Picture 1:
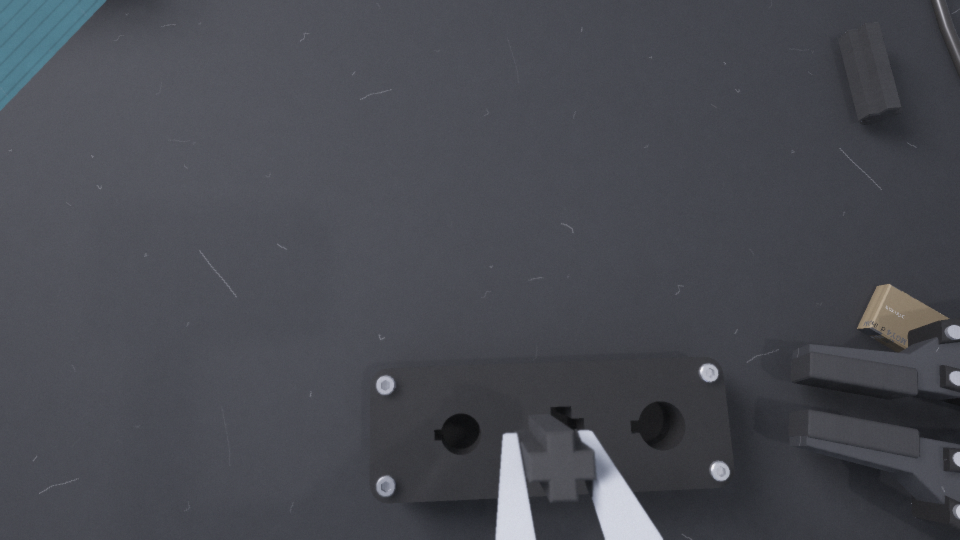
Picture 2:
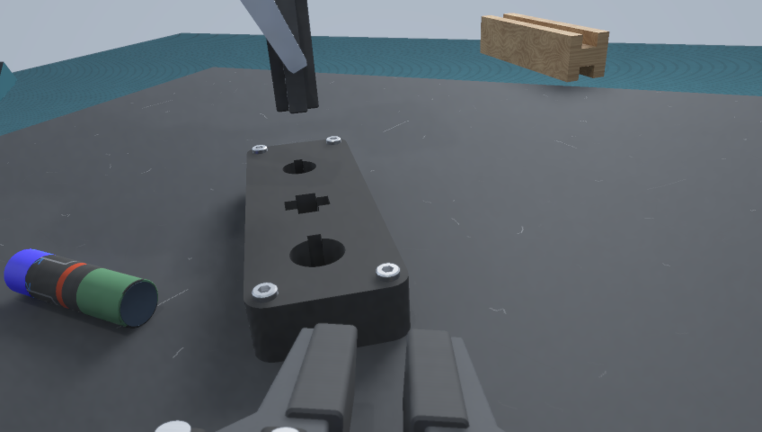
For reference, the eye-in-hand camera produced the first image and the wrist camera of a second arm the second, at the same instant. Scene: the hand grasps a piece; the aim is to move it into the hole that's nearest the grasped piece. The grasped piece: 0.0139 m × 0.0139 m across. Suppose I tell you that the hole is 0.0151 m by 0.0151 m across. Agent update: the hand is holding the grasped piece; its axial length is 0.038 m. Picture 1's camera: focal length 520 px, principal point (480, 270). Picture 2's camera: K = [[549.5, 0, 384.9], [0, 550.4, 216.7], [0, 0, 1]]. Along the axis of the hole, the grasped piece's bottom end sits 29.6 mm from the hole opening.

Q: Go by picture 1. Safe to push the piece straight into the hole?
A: Not yet. Shift the piece 0.0118 m to the right and 0.0009 m toward the bottom of the picture. Then guide it straight in.
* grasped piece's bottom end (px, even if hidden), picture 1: (539, 440)
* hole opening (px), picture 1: (562, 429)
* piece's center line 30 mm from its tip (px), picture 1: (556, 459)
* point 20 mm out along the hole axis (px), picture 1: (574, 438)
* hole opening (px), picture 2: (307, 203)
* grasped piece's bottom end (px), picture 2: (297, 108)
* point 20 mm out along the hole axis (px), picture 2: (299, 147)
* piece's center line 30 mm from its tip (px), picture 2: (285, 13)
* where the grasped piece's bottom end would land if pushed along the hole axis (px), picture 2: (307, 189)
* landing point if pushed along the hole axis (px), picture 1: (527, 427)
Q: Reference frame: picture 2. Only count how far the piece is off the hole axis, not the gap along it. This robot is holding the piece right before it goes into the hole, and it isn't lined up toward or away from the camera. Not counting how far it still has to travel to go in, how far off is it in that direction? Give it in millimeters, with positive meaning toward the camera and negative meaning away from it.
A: -11.8 mm
